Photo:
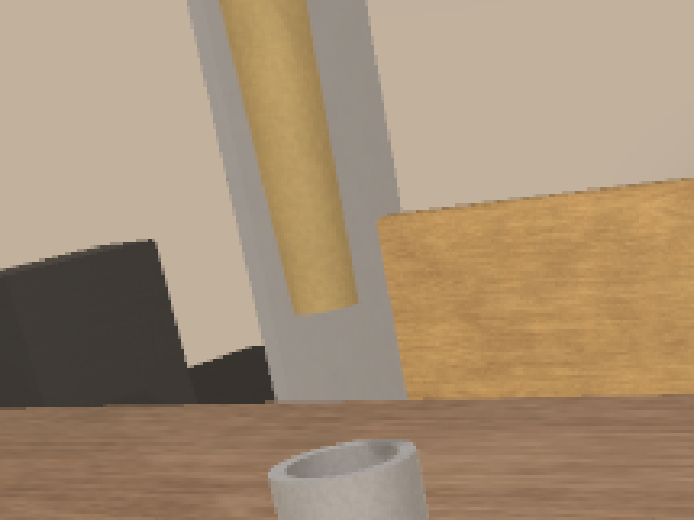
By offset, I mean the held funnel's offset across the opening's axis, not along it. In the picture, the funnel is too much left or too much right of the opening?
Too much right
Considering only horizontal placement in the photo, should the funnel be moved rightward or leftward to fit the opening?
It should be moved leftward.
